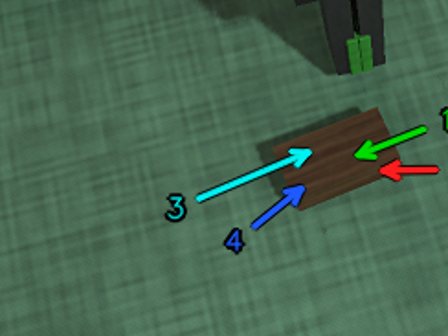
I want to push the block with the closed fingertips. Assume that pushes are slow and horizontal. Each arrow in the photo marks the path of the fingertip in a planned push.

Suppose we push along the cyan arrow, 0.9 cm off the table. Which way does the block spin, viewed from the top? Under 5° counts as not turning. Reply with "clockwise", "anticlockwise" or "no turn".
clockwise

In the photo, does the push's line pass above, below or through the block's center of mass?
Above it

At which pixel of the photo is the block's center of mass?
(338, 159)

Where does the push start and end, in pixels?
From (198, 198) to (307, 152)
